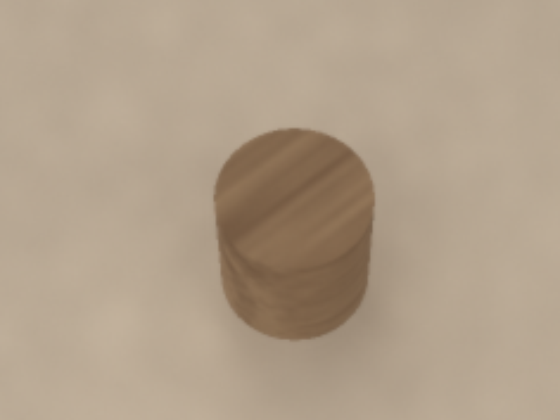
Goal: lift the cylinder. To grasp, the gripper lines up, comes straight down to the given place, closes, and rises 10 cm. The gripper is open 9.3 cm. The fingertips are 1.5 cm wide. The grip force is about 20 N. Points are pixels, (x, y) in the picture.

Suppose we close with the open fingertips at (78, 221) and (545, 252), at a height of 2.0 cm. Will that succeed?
Yes
